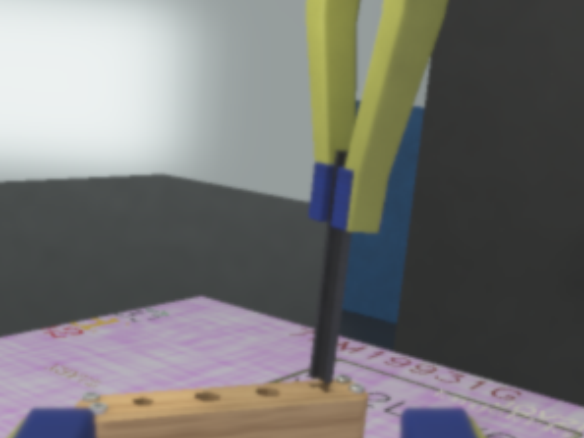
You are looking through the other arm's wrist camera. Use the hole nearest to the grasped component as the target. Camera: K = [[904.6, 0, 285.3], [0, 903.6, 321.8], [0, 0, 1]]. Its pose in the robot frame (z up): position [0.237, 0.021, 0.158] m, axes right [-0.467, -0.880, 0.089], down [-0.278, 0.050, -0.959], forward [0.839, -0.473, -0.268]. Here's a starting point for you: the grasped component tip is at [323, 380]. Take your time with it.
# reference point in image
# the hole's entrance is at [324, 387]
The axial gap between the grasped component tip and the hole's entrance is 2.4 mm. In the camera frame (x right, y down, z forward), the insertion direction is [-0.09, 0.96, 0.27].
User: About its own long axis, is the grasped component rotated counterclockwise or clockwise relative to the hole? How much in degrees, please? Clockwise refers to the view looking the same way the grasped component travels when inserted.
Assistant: Can't tell exactly from this view: somewhere between 30 degrees clockwise and 11 degrees counterclockwise. I'd look again from closer, or from another side.

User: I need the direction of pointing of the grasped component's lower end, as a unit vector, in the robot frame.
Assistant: [-0.02, 0.03, -1.00]

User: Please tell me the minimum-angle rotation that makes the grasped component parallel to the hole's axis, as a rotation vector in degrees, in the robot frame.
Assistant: [-2, -1, 0]

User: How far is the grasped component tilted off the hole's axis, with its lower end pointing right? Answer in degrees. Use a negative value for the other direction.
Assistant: -1

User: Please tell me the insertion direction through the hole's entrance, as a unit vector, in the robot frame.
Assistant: [0.00, 0.00, -1.00]
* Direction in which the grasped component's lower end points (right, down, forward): [-0.11, 0.97, 0.24]
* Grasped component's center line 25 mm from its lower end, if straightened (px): [330, 313]
